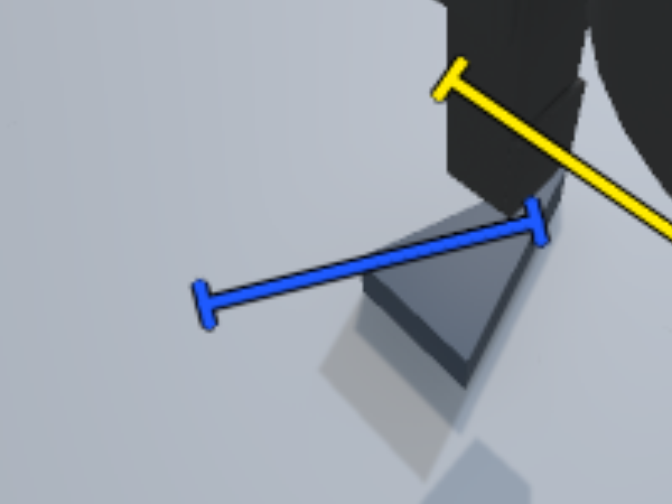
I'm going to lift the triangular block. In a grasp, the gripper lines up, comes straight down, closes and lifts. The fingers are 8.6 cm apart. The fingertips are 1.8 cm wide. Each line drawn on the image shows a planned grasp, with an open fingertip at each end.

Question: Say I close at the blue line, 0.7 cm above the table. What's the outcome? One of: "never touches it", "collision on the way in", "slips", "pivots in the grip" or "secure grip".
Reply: collision on the way in
